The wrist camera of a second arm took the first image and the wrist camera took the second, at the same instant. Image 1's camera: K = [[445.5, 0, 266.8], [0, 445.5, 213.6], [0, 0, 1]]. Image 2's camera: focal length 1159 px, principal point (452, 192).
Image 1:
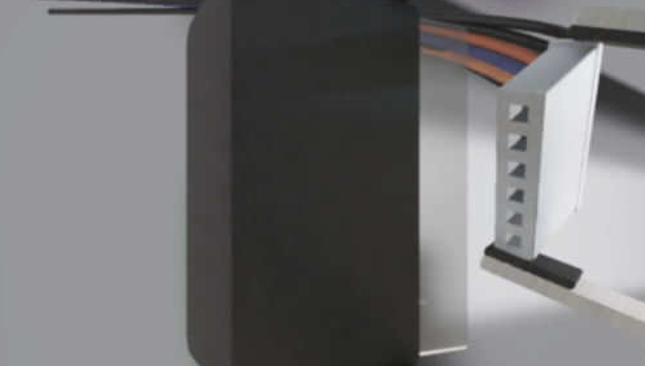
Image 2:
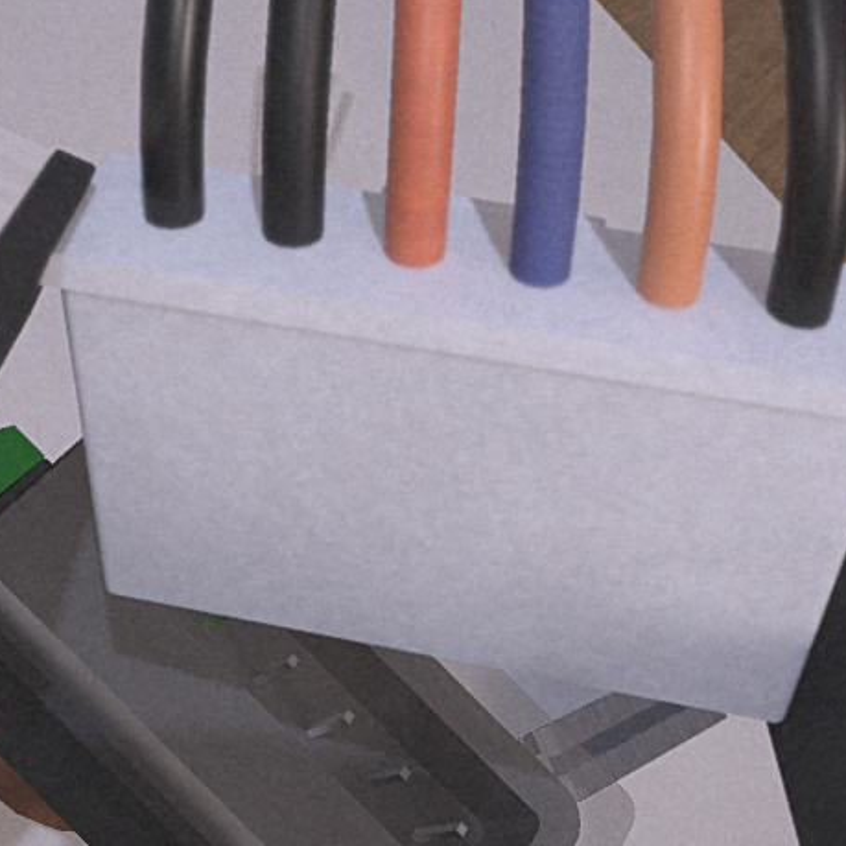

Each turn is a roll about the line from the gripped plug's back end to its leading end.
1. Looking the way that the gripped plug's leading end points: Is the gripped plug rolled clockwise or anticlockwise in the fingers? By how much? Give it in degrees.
Clockwise, 8°
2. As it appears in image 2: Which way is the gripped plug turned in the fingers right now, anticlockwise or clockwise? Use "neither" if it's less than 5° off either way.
Clockwise
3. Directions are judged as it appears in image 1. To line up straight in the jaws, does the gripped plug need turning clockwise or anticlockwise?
Clockwise
